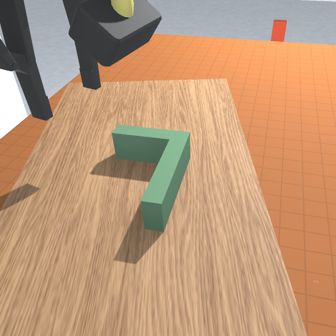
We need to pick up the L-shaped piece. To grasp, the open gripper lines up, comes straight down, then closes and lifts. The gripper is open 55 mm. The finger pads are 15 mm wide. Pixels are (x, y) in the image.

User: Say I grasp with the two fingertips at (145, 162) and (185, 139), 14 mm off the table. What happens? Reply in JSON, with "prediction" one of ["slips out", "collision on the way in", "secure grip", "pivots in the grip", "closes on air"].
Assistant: {"prediction": "secure grip"}
